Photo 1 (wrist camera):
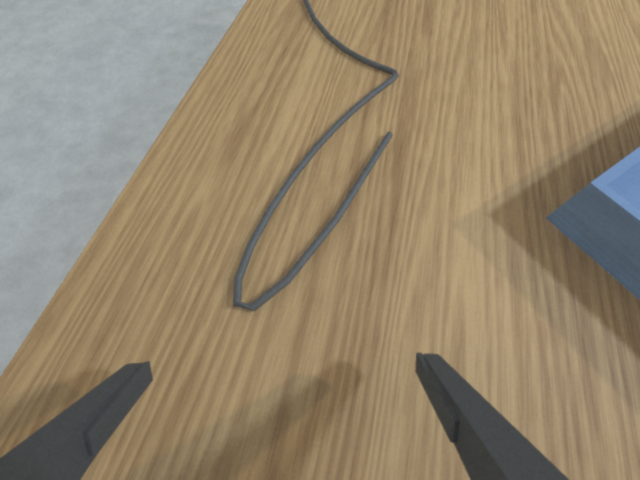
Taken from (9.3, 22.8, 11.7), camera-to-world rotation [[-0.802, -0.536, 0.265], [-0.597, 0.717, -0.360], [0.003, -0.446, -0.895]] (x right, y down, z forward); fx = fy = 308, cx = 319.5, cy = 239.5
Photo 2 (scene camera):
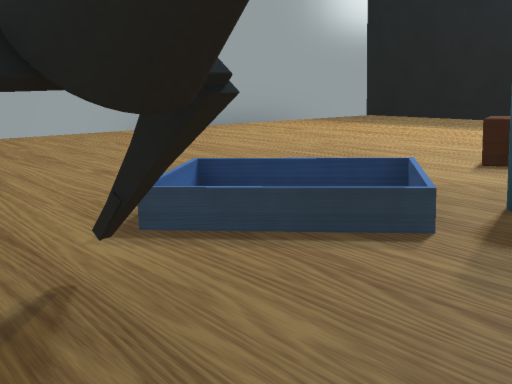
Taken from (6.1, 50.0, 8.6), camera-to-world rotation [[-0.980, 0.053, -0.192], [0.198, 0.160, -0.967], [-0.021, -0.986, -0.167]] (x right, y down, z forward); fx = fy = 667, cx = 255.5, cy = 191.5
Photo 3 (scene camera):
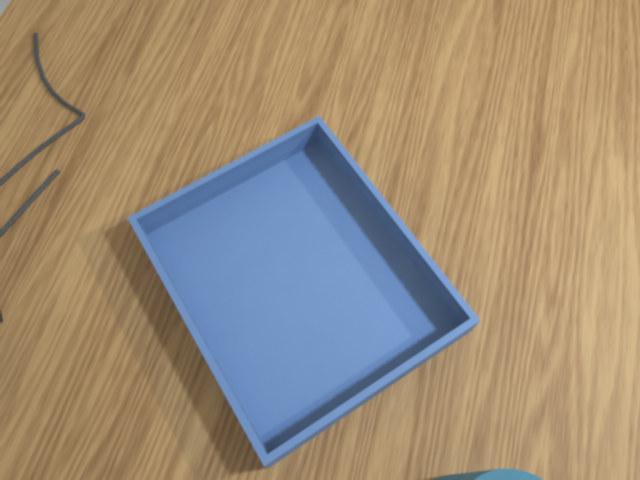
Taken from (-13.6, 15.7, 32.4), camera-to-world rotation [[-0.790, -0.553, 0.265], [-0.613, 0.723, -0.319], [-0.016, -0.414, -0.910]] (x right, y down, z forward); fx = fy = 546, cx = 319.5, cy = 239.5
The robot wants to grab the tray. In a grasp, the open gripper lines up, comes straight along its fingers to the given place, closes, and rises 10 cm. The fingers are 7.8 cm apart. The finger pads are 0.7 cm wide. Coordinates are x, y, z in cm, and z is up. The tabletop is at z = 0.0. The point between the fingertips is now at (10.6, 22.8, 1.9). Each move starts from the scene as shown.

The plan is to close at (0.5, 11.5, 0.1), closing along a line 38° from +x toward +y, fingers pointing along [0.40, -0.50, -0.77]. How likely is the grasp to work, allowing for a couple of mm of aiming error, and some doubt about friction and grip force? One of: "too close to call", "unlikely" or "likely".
unlikely

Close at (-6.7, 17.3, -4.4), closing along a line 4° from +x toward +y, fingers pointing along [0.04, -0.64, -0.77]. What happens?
A finger hits the table on the way in.

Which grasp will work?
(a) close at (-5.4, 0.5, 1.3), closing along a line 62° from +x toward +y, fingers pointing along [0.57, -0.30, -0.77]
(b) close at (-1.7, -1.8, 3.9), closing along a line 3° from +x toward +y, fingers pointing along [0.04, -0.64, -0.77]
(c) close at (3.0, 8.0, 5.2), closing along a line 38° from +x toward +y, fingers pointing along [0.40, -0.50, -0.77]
(a)

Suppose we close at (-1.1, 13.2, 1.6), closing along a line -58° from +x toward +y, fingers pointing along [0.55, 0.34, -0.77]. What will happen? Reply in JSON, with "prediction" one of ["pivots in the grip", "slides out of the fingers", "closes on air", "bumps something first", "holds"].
{"prediction": "pivots in the grip"}
